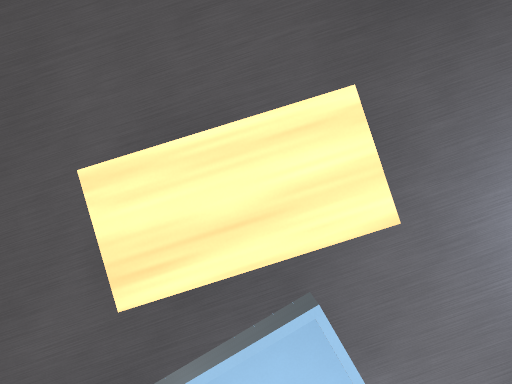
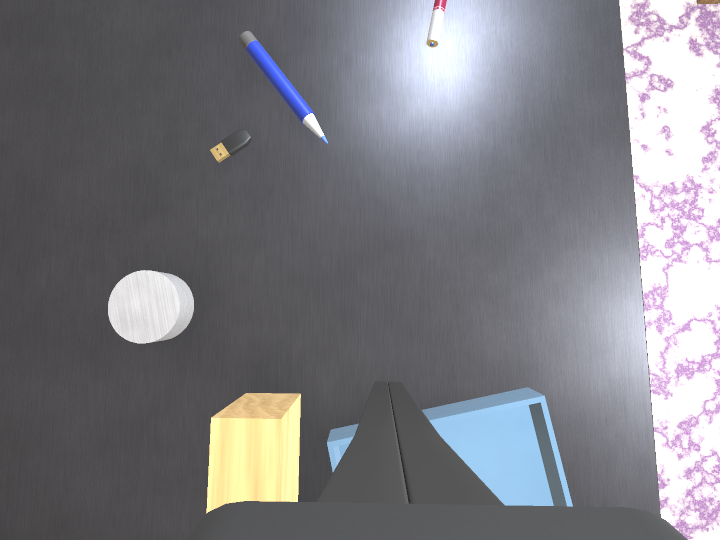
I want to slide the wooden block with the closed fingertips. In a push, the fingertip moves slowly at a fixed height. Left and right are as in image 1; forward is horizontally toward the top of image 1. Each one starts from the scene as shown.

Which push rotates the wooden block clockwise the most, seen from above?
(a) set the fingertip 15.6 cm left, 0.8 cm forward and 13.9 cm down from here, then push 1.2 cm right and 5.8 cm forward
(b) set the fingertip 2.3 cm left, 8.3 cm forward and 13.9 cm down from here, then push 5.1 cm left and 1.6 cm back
(a)

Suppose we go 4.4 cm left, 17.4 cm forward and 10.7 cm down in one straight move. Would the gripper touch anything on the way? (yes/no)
no

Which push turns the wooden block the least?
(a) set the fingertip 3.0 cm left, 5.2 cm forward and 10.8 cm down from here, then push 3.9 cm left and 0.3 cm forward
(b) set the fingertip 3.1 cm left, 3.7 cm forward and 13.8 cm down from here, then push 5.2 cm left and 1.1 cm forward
(a)
